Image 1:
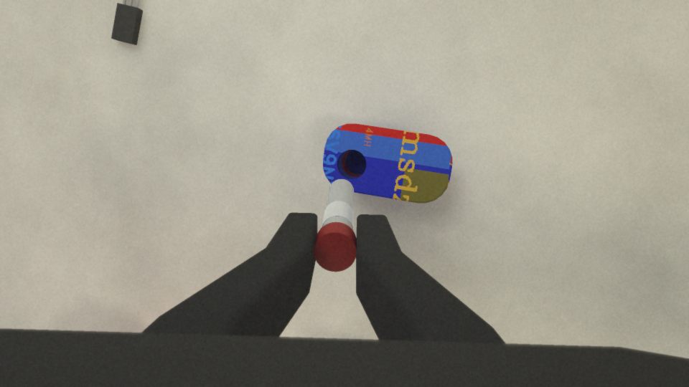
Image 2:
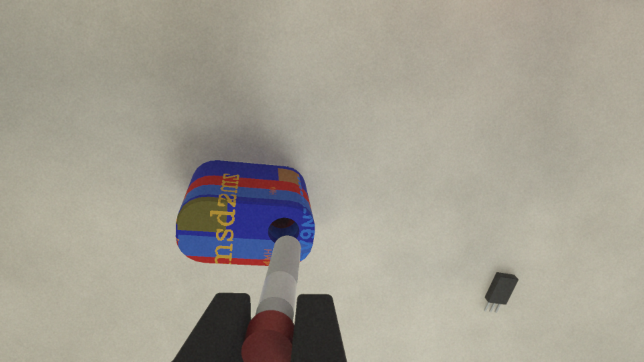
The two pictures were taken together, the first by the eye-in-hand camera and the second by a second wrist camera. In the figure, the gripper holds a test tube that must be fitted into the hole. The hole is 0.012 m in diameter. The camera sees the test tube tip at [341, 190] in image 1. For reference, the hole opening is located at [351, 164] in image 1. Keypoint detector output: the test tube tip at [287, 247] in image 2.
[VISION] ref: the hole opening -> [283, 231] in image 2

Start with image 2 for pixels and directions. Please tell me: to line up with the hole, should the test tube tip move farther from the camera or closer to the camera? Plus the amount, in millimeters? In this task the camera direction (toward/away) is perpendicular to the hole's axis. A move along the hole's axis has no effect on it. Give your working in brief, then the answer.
Tip at [287, 247], hole at [283, 231]
Gap along the axis ≈ 23.8 mm
Pushed straight in, it lands at [284, 213]
Its miss has a component of 18.4 px closer to the camera
Scale that way ≈ 2.32 px/mm
Offset = 18.4 / 2.32 = 7.9 mm
=> 7.9 mm farther

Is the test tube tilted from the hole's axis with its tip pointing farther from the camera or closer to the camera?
farther
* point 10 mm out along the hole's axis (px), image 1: [348, 165]
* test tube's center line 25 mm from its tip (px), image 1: [339, 212]
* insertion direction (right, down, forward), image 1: [0.14, -0.12, 0.98]
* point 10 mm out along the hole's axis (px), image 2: [285, 245]
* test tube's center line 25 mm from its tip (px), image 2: [280, 283]
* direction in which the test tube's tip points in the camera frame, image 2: [0.00, -0.24, 0.97]
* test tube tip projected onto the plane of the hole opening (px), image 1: [350, 183]

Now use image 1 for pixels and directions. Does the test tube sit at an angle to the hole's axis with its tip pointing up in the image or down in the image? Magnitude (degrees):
10° up

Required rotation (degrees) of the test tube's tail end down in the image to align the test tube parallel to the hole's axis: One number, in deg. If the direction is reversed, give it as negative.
-10
